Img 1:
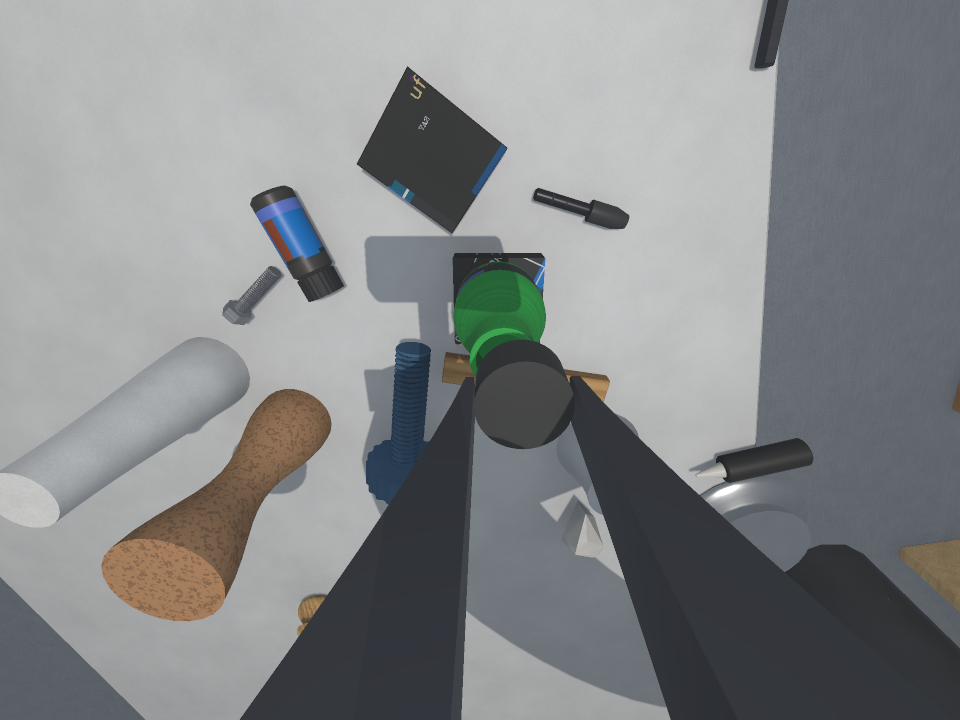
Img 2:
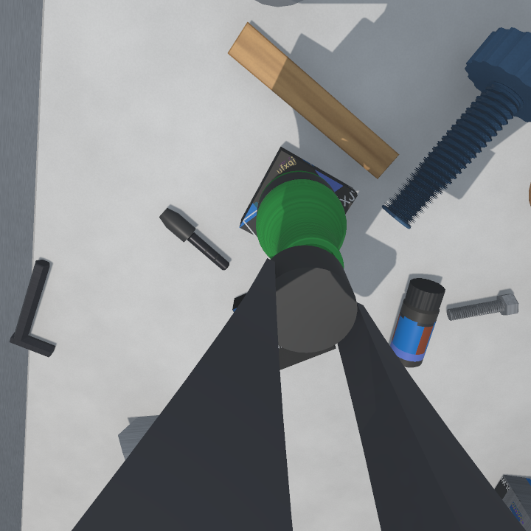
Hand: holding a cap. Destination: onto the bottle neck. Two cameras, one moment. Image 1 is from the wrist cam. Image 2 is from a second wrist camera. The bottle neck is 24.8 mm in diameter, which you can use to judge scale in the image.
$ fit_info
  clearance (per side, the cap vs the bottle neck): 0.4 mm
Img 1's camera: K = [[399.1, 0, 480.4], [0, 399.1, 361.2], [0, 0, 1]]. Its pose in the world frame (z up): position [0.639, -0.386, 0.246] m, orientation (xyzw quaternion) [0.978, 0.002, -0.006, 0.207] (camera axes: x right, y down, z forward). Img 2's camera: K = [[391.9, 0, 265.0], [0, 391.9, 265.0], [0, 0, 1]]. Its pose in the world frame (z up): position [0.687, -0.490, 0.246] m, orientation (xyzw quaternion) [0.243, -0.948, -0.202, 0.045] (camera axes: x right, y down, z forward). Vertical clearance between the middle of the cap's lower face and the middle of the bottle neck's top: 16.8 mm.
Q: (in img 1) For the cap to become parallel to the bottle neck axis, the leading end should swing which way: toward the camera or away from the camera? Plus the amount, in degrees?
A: Toward, 0.1°
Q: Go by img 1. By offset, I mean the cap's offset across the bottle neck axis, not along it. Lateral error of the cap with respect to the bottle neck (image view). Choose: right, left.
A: Right
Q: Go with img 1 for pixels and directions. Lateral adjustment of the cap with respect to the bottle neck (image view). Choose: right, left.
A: Left
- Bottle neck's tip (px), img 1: (503, 360)
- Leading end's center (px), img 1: (519, 380)
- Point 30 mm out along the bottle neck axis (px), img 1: (507, 401)
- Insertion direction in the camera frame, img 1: [0.01, -0.40, 0.91]
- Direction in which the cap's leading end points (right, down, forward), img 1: [0.02, -0.40, 0.91]
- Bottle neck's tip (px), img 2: (310, 269)
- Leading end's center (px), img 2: (302, 285)
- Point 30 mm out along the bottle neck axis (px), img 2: (319, 310)
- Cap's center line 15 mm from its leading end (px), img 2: (307, 308)
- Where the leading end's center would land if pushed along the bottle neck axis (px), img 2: (299, 264)
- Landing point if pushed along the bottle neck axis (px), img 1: (516, 359)
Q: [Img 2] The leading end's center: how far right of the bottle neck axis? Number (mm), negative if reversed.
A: -3.7
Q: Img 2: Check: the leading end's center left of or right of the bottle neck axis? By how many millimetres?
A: Left, 3.7 mm
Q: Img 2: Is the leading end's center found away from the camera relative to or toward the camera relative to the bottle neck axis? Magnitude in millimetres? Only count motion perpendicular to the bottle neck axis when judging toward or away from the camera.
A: Toward, 2.7 mm
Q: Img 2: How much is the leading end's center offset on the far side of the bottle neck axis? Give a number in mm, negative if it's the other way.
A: -2.7
